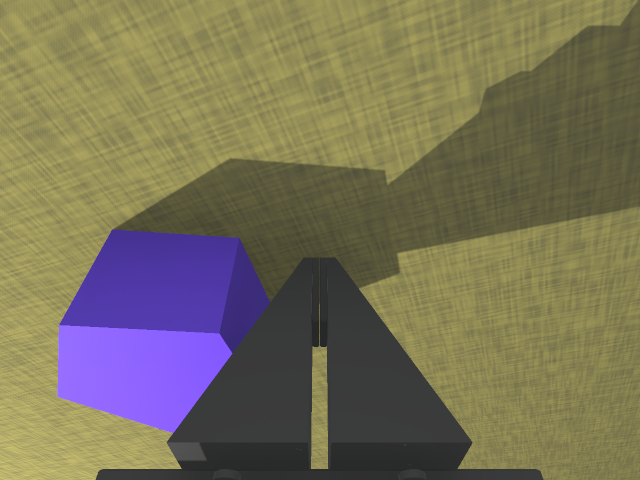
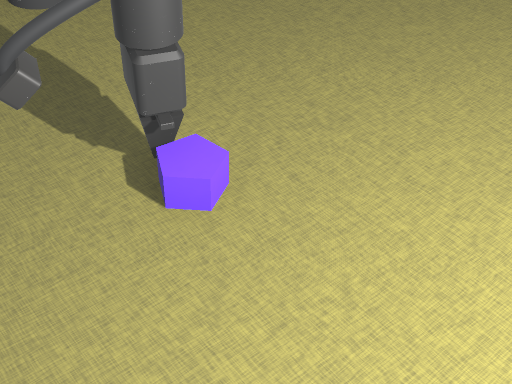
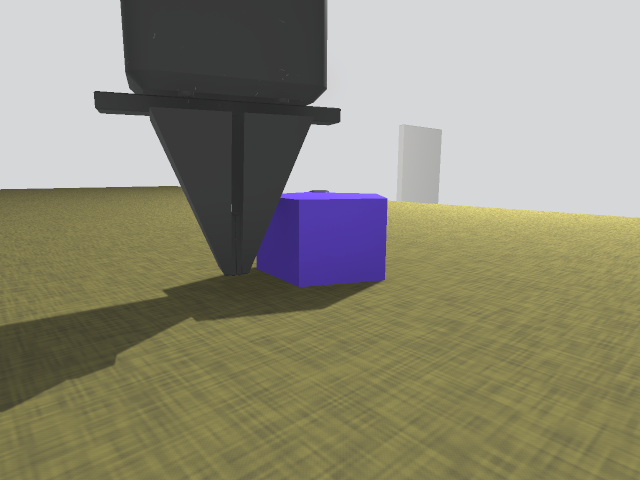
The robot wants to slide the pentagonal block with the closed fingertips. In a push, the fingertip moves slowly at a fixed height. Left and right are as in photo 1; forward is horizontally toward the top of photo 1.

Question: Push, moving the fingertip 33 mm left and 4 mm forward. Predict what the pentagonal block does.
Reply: It slides, and turns counterclockwise by about 20° (seen from above).
